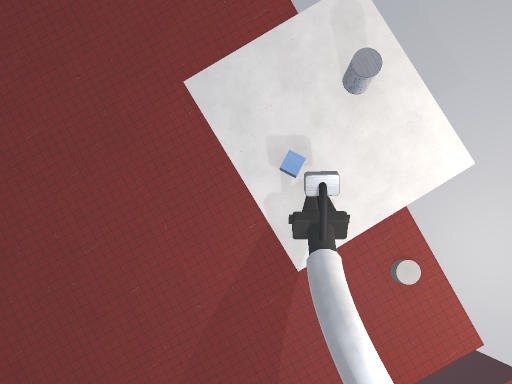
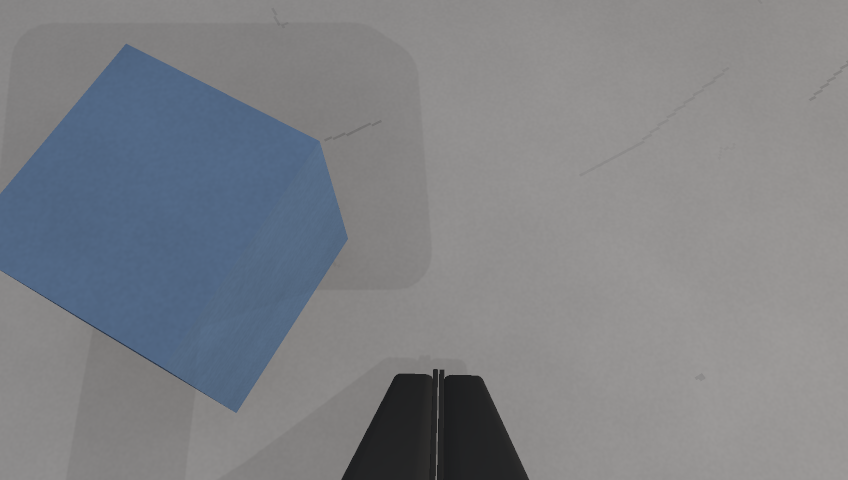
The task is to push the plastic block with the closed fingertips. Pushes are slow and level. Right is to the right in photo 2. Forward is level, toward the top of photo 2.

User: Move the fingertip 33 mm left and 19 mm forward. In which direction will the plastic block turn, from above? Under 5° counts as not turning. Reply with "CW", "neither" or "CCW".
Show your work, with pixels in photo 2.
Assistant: The push goes from (438, 399) to (254, 293).
In photo 2, it goes mostly left.
The center of mass is at (185, 241). Projected to the push's height, it's at (206, 267).
The push's line passes through the center of mass.
Pushing left, through the center of mass, slides it with almost no turn.
Answer: neither
